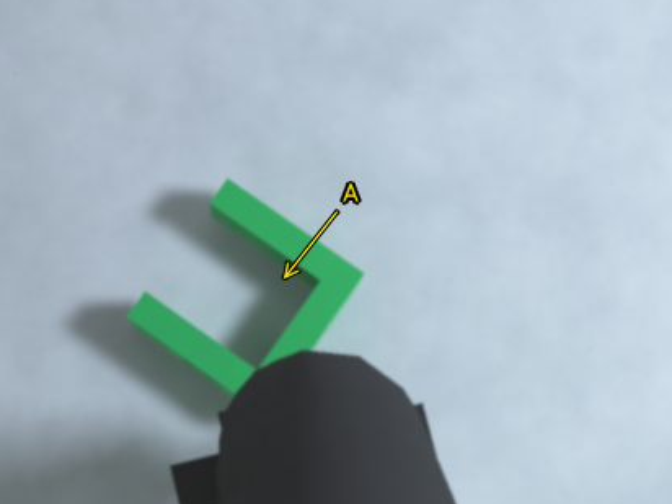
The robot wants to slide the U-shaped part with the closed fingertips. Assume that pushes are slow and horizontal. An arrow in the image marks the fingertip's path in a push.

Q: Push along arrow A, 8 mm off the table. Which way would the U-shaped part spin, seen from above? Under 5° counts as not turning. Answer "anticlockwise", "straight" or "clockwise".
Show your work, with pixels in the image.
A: The push goes from (336, 211) to (285, 277).
In the image, it goes mostly down.
The center of mass is at (259, 309).
The push's line passes through the center of mass.
Pushing down, through the center of mass, slides it with almost no turn.
Answer: straight
